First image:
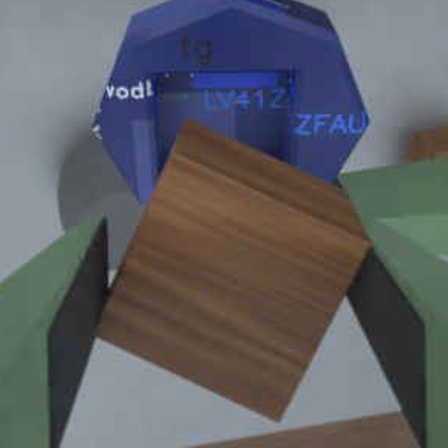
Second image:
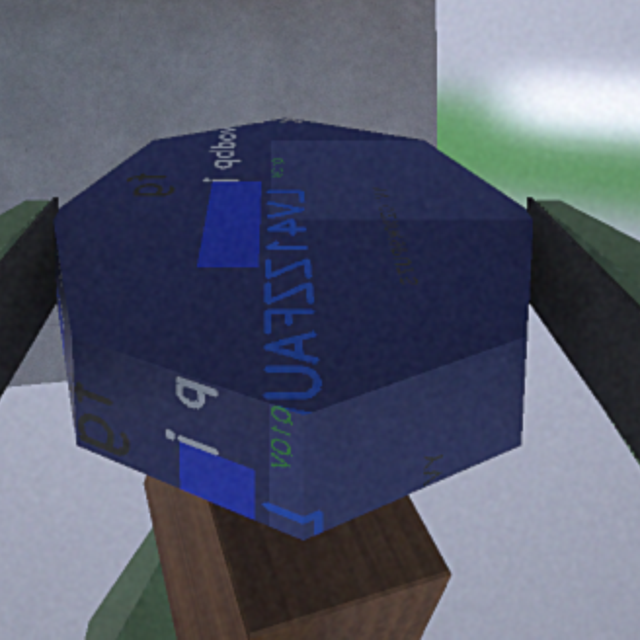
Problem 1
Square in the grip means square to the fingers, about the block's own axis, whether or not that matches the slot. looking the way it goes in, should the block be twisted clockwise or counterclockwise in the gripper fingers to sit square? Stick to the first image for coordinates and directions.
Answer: counterclockwise

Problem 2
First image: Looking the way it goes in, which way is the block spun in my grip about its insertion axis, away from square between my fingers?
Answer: Clockwise

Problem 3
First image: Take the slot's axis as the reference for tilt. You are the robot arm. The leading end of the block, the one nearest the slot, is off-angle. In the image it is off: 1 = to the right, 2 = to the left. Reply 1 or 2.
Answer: 1

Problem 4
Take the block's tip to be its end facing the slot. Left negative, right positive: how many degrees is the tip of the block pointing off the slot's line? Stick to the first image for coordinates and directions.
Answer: 3°

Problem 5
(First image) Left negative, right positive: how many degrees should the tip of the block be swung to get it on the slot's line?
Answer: -3°

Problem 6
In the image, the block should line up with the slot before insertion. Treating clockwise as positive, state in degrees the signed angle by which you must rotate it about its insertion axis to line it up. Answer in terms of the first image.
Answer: -25°

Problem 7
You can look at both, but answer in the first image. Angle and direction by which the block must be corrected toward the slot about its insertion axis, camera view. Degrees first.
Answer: 25° counterclockwise

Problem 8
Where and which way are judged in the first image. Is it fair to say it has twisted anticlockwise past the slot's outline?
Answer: No

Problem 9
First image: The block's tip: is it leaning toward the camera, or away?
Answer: away

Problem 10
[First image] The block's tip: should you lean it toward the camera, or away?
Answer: toward
